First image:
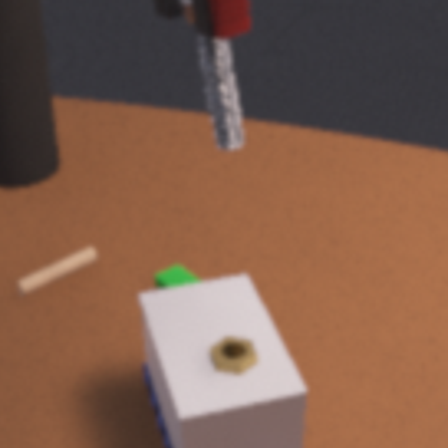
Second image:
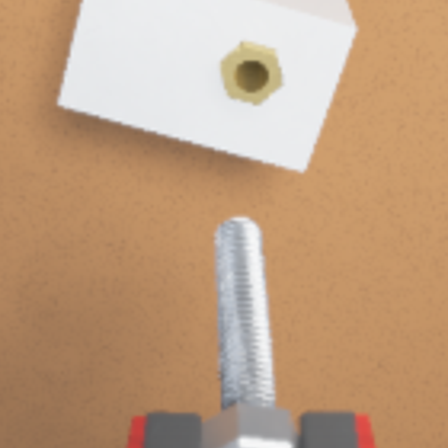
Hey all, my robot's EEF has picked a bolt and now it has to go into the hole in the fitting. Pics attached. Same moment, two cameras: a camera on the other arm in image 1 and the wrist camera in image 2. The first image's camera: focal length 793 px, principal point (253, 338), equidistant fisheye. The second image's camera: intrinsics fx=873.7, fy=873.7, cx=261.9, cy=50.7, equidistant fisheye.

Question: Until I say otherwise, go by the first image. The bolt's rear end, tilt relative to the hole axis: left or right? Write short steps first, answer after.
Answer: Leading end at (230, 143)
30 mm back along its center line: (214, 51)
If it were straight, that would be at (229, 44)
The difference has a component of 14.4 px left
At about 3.77 px/mm, that's 14.4 / 3.77 = 3.8 mm
Its rear end leans asin(3.8 / 30) = 7° that way, so its leading end points right
=> Left

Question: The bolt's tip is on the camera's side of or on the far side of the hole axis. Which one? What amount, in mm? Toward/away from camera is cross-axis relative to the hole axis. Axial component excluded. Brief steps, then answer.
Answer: The first image: leading end at (230, 143), hole at (233, 350)
The second image: leading end at (238, 233), hole at (251, 76)
Let g be the gap along the axis, d the offset away from the first image's camera, and s the offset to the right in the first image
s ≈ -0.3 mm
In the first image it looks 59.0 mm out along the axis: 0.75 g + 0.66 d = 59.0
In the second image it looks -2.6 mm across the axis (right is positive): -0.84 d + 0.55 s = -2.6
Solving: g = 76.1 mm, d = 2.9 mm
=> 2.9 mm to the far side

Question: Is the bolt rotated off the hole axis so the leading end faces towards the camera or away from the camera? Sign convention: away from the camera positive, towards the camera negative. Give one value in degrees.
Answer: 8

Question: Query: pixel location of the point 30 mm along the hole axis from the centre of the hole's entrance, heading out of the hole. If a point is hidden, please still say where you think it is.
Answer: (232, 278)

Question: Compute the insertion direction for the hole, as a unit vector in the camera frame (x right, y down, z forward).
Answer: [-0.01, 0.76, 0.65]

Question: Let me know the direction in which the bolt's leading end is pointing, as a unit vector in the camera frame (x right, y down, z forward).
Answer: [0.12, 0.66, 0.74]

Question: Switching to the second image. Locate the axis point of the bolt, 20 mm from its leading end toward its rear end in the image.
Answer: (243, 319)

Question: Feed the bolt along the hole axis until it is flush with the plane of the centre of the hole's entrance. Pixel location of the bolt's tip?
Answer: (240, 71)

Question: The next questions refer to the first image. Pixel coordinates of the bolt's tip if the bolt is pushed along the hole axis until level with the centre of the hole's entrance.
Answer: (232, 344)
